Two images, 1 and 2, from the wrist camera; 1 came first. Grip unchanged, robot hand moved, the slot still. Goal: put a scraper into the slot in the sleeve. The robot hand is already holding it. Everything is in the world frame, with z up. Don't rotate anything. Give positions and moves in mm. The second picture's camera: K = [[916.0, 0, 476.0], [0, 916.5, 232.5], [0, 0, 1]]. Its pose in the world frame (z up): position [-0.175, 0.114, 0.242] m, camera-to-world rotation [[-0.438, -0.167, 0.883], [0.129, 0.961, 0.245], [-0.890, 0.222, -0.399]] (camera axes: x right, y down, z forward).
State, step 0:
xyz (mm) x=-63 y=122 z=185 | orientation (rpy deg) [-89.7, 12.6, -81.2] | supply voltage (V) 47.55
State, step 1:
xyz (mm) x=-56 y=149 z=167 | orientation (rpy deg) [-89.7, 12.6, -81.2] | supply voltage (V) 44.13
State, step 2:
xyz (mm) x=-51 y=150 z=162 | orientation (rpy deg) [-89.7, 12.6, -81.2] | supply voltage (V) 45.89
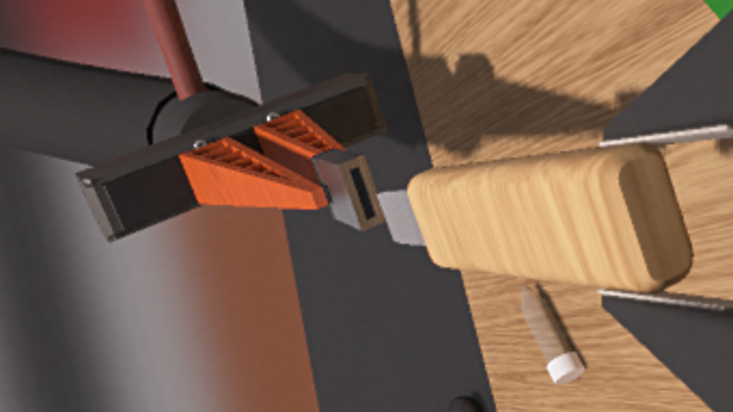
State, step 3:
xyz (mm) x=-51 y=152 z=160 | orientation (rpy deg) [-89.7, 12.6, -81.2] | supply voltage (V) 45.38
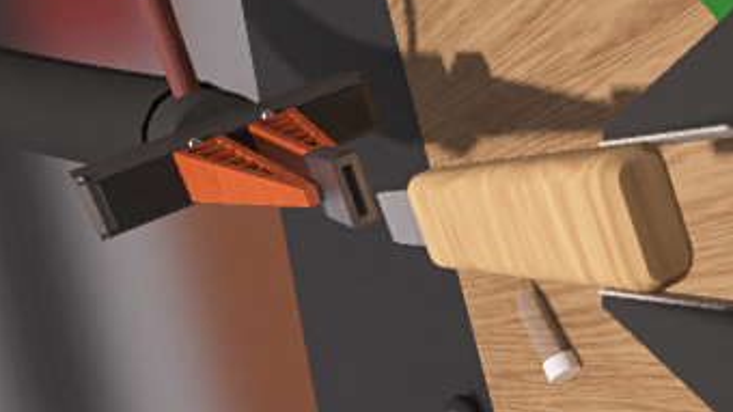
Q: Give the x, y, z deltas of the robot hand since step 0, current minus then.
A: x=12 y=30 z=-25
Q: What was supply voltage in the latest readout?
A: 45.38 V
